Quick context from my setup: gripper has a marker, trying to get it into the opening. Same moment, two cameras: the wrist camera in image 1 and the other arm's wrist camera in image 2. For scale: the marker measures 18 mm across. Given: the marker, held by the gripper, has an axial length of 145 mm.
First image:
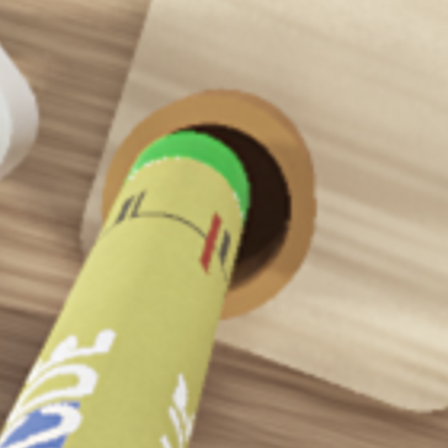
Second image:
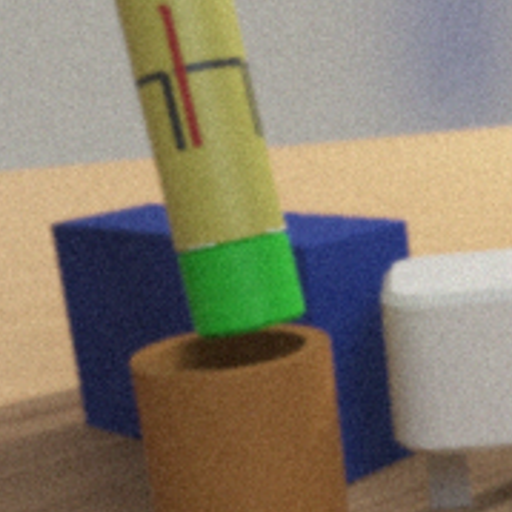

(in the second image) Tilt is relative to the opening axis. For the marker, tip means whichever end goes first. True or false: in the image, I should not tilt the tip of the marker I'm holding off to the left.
False
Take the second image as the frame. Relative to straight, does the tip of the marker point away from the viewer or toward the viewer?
toward
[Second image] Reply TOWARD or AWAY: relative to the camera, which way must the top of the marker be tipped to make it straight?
TOWARD
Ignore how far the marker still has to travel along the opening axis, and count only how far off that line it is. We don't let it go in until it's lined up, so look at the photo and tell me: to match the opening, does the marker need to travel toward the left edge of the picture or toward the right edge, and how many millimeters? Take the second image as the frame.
Toward the left edge, 3.9 mm
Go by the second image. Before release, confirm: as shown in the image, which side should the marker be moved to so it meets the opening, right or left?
Left
